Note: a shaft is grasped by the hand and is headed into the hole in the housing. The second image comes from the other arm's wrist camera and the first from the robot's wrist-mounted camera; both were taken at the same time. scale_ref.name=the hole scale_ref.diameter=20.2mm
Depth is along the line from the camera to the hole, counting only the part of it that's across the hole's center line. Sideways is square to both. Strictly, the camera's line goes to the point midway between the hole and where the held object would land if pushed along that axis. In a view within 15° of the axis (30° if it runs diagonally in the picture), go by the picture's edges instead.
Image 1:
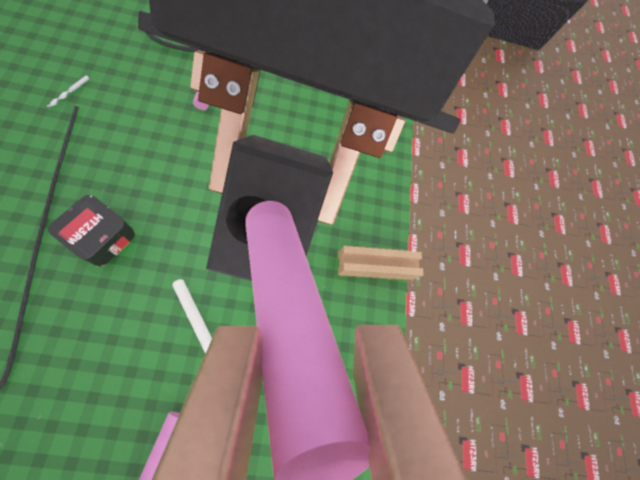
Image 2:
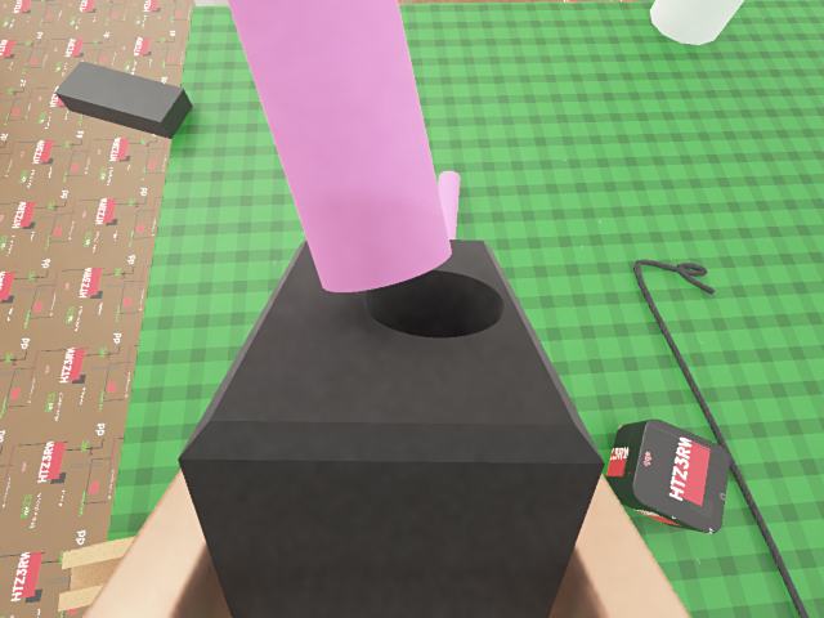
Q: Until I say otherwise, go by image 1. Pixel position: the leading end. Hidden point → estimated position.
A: (269, 221)
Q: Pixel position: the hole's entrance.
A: (251, 221)
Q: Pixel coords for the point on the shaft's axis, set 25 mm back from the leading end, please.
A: (278, 262)
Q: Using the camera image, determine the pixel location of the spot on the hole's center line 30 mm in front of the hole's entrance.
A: (236, 250)
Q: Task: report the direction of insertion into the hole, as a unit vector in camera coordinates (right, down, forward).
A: [-0.01, -0.34, 0.94]
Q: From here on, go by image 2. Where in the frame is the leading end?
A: (386, 266)
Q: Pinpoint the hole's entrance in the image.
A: (433, 299)
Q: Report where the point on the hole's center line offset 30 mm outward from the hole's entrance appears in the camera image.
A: (448, 59)
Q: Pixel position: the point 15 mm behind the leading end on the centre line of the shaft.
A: (353, 145)
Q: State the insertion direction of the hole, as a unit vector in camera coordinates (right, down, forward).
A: [-0.02, 0.88, 0.48]
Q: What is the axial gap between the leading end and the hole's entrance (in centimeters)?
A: 0.68 cm
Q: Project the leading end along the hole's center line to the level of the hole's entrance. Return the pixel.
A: (386, 312)
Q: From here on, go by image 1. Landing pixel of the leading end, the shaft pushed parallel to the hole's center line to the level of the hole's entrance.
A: (271, 216)
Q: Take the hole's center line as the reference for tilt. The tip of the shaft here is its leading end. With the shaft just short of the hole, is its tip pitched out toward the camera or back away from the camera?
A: Out toward the camera
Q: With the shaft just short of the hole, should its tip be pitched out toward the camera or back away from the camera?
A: Back away from the camera
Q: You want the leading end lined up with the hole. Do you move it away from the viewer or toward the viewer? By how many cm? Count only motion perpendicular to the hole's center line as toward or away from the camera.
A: away, 0.49 cm
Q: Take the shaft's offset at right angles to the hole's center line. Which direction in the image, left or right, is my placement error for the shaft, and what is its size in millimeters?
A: Right, 6.1 mm
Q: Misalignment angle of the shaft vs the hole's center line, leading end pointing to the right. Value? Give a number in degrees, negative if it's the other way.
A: -16
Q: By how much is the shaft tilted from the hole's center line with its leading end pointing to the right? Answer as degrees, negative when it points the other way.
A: -16
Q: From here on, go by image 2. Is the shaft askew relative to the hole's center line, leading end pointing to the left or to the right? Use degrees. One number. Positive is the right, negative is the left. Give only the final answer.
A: 16
